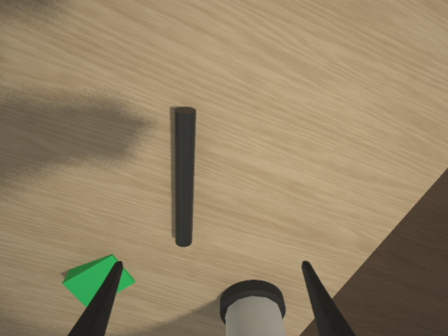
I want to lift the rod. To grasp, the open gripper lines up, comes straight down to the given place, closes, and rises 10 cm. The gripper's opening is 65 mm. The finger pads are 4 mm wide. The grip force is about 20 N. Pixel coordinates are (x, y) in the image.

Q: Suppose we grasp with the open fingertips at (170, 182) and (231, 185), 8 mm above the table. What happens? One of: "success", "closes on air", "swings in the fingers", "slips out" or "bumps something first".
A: success
